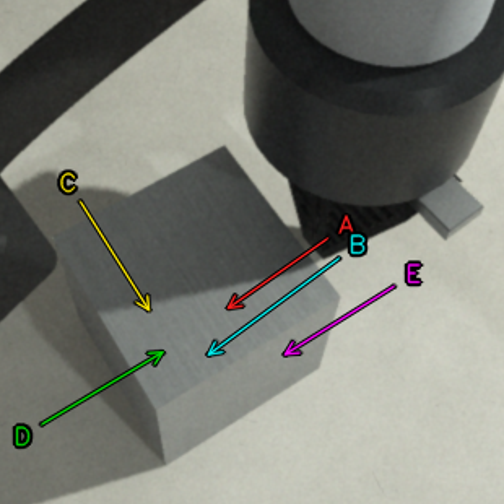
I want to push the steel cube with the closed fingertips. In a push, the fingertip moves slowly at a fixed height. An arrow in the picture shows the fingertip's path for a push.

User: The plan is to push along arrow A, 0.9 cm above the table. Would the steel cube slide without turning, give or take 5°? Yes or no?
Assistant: Yes

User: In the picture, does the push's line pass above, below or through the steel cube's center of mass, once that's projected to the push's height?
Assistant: Through it

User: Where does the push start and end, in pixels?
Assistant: From [327, 238] to [228, 308]
